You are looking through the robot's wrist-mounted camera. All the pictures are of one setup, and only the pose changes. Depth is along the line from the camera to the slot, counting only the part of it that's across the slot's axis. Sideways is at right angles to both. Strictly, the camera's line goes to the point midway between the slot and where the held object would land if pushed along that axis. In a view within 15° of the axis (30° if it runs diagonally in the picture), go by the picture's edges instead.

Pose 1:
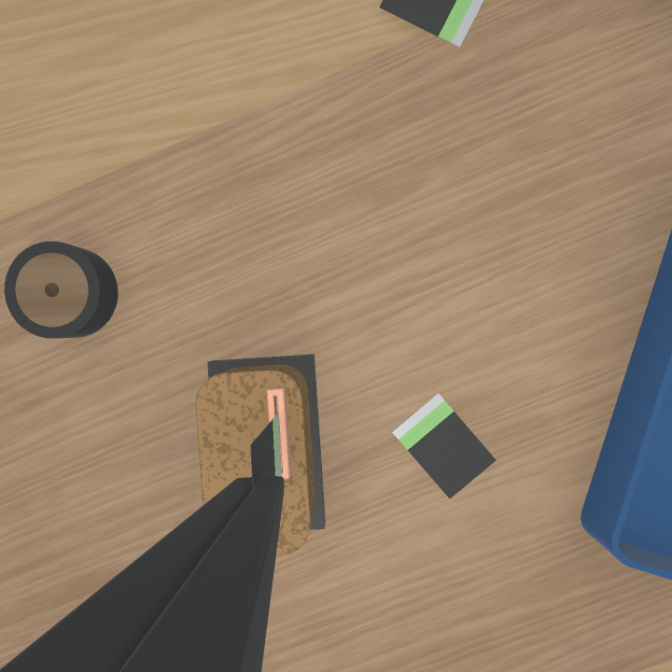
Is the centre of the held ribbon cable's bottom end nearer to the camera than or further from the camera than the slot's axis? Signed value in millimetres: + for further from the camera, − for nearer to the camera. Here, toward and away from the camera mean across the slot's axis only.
4.4
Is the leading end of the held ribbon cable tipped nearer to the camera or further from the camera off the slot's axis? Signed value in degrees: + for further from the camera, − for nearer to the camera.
0
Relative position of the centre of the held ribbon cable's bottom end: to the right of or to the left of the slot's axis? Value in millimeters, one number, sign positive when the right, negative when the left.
3.4
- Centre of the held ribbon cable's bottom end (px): (279, 451)
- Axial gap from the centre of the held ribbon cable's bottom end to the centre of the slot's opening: 0.2 mm

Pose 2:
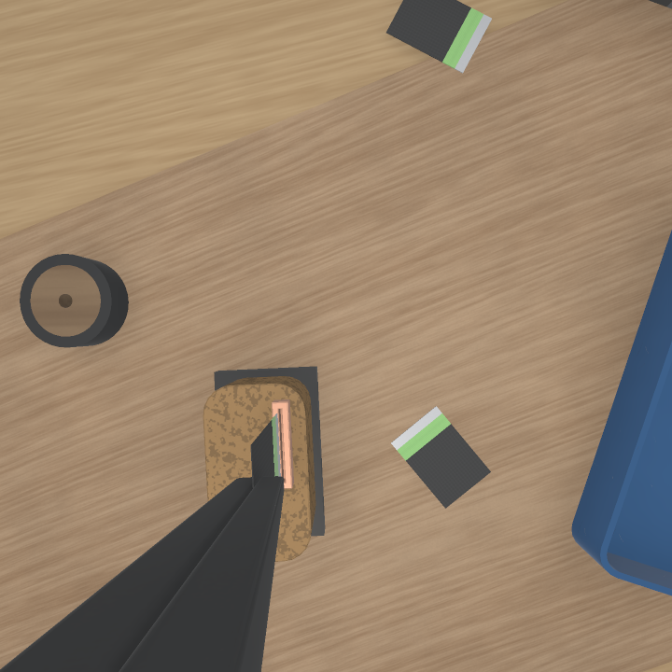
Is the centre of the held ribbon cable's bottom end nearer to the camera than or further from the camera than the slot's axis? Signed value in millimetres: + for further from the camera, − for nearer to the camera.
0.0
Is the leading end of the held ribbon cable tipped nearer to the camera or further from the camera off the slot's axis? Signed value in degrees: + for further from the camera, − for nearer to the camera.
0
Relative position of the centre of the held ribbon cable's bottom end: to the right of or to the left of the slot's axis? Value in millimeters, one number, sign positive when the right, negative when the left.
0.0
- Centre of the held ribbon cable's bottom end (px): (278, 451)
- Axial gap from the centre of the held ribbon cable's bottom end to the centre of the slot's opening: 6.2 mm

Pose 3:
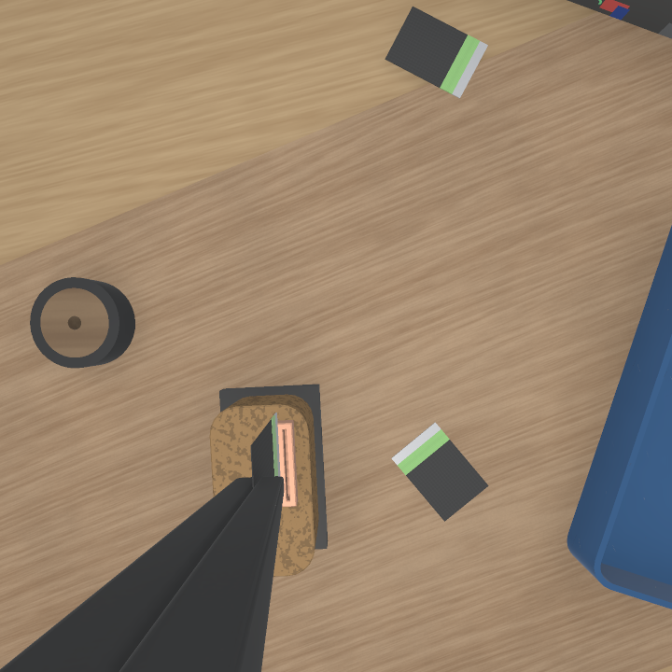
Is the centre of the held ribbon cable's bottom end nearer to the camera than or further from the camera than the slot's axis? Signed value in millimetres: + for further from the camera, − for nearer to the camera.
-7.8
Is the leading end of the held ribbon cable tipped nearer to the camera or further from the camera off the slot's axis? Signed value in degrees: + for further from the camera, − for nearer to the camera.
0
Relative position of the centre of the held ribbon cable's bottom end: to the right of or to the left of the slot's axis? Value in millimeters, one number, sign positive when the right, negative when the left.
-4.8
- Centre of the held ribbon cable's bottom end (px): (278, 450)
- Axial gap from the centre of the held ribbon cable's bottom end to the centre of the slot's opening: 11.2 mm

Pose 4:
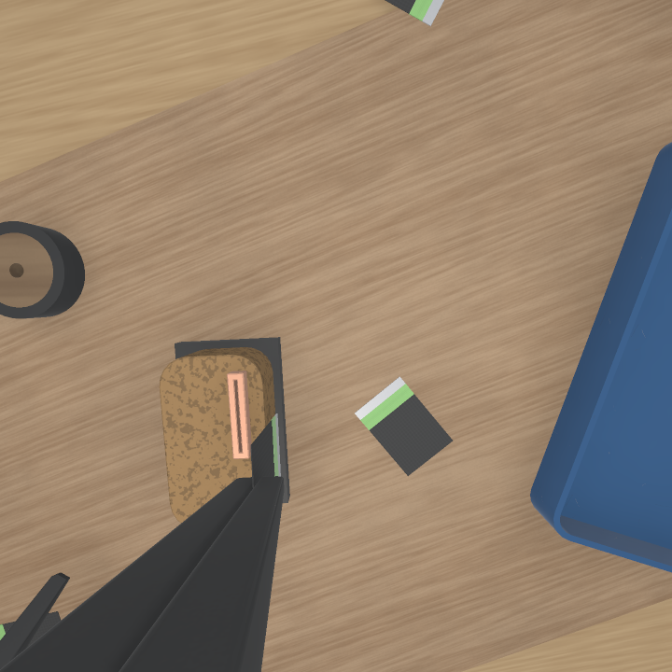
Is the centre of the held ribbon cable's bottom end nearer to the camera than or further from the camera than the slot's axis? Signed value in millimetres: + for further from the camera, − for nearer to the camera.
0.3
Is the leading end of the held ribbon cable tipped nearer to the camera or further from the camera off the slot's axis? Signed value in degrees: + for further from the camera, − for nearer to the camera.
3
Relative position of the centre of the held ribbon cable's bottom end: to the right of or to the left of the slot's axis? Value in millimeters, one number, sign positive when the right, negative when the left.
18.3
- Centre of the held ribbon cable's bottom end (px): (278, 451)
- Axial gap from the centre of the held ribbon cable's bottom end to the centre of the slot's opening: 6.6 mm

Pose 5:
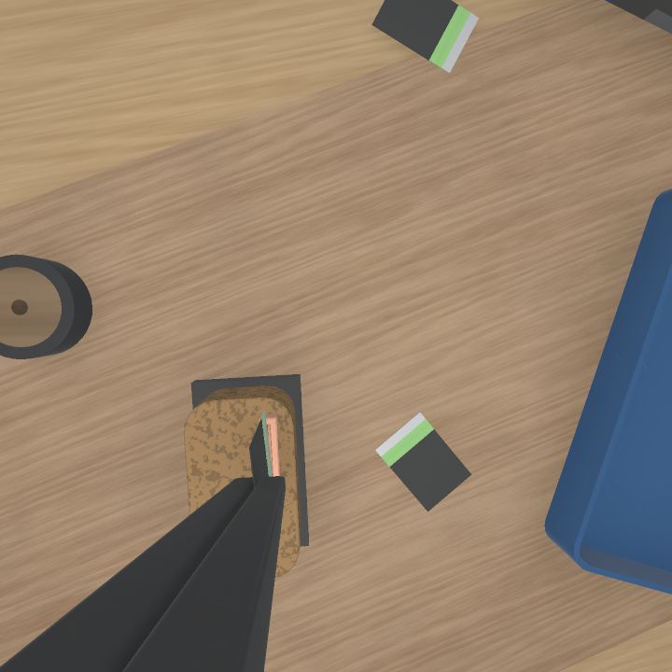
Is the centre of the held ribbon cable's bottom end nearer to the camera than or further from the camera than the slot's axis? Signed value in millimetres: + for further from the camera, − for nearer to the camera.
-5.0
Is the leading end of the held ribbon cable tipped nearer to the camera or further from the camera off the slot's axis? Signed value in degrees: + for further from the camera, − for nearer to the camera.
0
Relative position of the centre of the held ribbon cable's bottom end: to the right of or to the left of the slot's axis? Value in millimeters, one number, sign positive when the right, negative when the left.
-1.6
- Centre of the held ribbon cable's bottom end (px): (268, 448)
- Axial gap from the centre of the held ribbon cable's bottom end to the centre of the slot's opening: 0.2 mm

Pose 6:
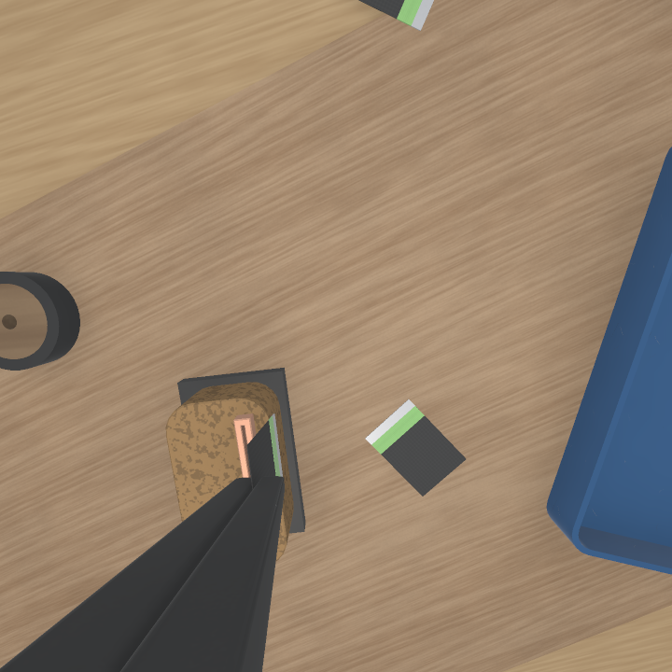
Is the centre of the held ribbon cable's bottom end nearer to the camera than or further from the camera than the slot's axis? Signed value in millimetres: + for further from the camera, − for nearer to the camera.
-9.3
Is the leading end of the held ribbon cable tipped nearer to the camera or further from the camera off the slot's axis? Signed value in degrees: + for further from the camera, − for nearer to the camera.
6
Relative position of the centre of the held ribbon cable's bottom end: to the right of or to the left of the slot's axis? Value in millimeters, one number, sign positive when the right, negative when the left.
8.3
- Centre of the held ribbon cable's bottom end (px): (278, 451)
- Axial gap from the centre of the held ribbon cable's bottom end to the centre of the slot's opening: 2.8 mm

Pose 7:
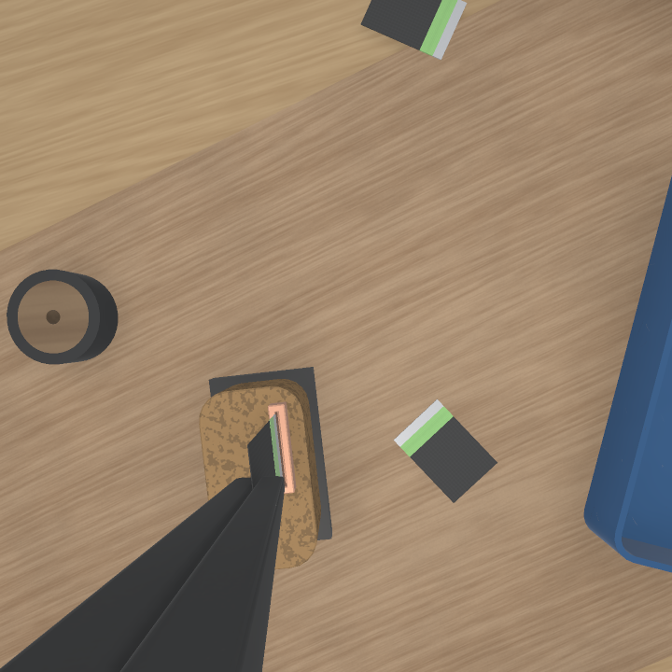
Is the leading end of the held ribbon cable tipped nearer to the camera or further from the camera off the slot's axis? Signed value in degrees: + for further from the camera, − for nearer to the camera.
0
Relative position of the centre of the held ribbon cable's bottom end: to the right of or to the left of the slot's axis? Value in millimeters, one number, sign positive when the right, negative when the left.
-0.2
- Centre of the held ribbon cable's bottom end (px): (279, 451)
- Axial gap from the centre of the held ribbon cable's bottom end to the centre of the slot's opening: 2.8 mm

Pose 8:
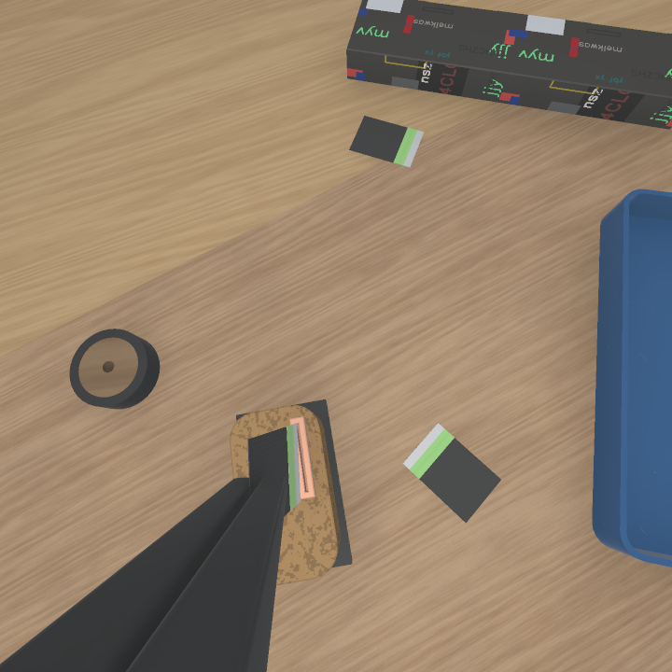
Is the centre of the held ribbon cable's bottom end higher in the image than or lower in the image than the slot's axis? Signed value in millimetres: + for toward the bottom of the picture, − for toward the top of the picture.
1.1
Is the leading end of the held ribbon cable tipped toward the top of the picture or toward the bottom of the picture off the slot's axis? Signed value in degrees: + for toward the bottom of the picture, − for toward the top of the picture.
-9
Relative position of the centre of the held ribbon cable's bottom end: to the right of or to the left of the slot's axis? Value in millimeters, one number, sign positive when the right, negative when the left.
2.1
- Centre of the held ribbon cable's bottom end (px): (298, 462)
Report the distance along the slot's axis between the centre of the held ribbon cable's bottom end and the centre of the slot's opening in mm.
Can't tell exactly from nearly end-on: probably 13 to 31 mm. A look from the side would help.
